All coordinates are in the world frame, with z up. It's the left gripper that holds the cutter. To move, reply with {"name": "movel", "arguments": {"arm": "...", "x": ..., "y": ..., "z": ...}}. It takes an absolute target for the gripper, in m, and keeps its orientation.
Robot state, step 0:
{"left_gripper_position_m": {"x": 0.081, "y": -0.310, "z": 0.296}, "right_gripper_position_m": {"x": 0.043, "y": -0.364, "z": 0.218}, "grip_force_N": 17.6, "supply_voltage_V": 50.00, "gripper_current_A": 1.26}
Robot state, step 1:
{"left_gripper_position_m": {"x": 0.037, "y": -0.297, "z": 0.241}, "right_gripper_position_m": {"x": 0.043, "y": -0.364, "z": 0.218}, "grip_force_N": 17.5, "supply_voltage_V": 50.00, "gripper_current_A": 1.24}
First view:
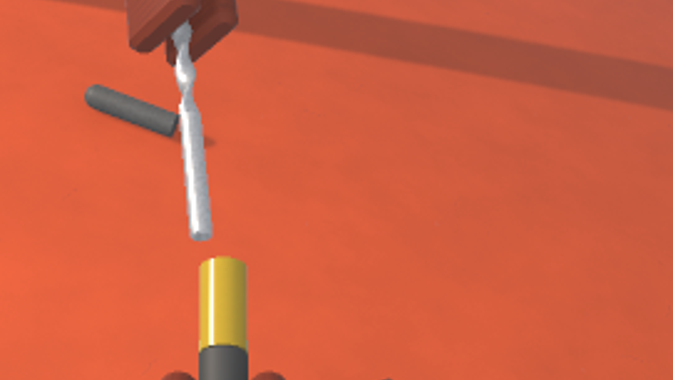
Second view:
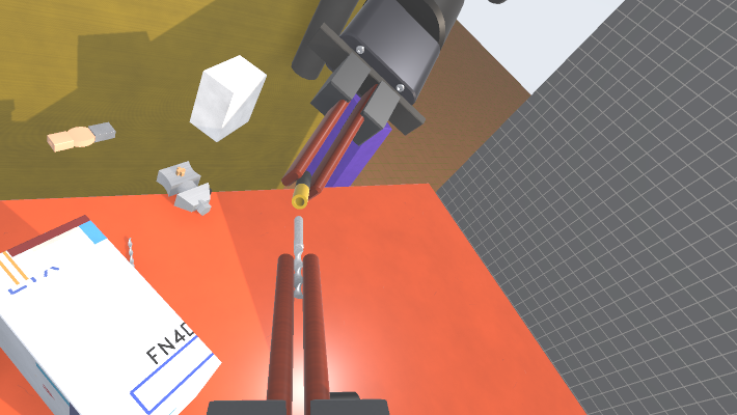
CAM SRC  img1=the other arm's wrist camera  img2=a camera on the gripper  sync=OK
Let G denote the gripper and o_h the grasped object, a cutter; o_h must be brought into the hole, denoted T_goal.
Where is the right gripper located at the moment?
{"x": 0.043, "y": -0.364, "z": 0.218}
